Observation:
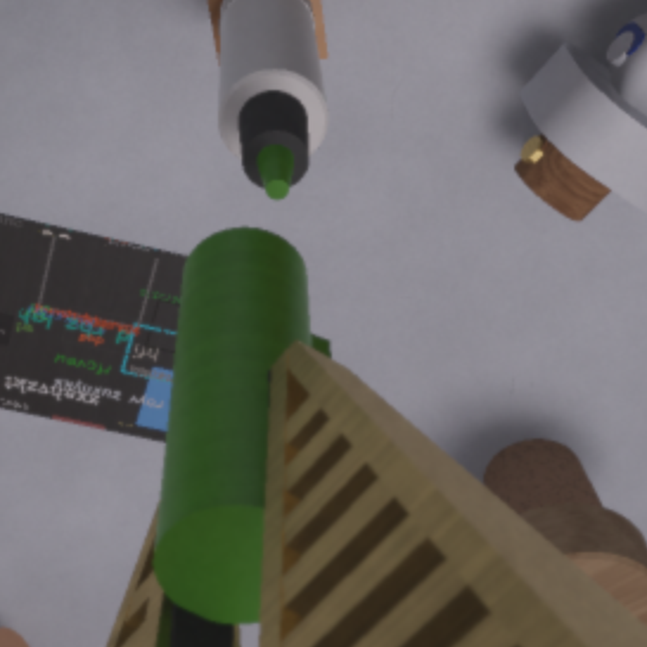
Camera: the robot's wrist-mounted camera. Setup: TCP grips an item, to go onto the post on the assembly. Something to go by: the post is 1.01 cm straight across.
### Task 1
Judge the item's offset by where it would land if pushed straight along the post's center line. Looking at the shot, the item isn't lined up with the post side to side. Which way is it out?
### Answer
Left
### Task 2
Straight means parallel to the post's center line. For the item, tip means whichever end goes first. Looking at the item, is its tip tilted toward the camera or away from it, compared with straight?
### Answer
toward
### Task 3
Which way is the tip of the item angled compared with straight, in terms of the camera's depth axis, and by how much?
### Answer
Toward the camera, 2°
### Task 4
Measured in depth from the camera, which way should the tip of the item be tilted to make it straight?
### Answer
Away from the camera
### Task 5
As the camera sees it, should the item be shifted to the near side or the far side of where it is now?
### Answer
the near side
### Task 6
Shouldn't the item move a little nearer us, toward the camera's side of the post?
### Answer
Yes
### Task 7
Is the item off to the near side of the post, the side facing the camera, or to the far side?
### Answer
far
